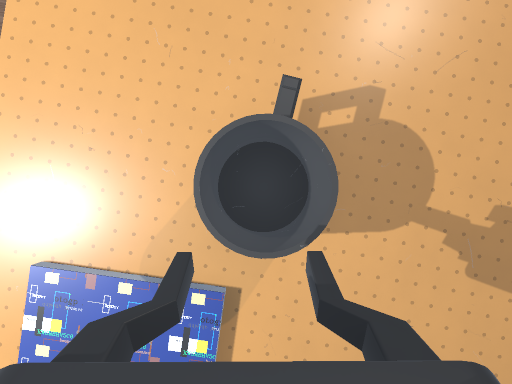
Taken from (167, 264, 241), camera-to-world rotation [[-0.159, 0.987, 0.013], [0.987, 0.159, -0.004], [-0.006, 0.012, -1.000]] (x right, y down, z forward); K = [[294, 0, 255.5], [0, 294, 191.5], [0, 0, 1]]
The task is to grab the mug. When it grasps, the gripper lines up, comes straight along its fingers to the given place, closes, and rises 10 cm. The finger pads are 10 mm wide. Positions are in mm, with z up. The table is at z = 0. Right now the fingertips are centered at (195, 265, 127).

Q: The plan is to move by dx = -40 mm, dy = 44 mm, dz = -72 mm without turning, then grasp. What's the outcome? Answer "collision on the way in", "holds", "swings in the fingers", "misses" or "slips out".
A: holds

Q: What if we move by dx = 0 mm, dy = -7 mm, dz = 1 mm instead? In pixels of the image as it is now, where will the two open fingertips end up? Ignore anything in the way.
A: (174, 260) and (289, 259)

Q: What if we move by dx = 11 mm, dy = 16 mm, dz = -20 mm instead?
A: (233, 281) and (330, 280)

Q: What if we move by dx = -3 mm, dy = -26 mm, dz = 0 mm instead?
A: (127, 244) and (240, 243)

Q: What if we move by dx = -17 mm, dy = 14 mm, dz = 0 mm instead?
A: (234, 224) and (348, 223)

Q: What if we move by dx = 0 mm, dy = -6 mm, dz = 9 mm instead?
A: (171, 266) and (294, 265)

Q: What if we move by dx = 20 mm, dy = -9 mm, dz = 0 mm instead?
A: (162, 308) and (275, 307)

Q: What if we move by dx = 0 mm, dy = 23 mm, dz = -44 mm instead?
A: (252, 249) and (334, 248)

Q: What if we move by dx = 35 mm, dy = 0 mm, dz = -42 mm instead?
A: (200, 306) and (282, 306)
